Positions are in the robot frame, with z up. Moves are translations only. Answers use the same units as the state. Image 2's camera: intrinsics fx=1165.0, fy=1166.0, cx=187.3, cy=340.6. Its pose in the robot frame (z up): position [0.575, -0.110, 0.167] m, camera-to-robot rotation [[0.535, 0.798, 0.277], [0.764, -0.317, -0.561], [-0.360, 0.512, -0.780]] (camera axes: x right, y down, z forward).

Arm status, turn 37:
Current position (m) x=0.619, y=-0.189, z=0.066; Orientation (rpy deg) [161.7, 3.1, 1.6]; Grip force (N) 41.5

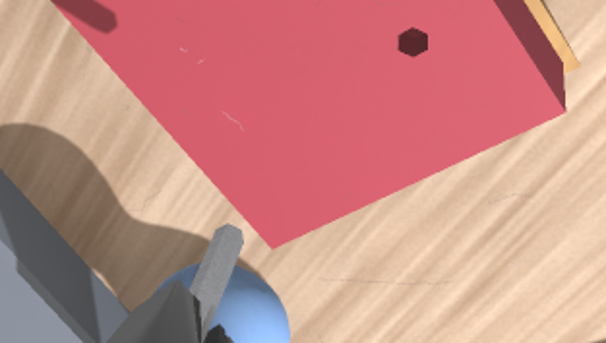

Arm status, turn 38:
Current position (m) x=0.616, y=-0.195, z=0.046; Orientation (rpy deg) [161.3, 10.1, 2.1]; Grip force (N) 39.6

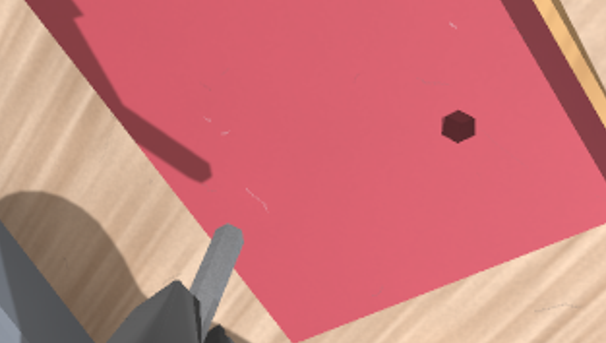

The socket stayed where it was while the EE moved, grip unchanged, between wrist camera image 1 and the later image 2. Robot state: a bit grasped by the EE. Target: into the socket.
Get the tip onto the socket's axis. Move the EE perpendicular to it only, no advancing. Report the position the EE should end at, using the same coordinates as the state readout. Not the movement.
x=0.620, y=-0.161, z=0.045
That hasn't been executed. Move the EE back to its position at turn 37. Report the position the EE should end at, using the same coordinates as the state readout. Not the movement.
x=0.619, y=-0.189, z=0.066
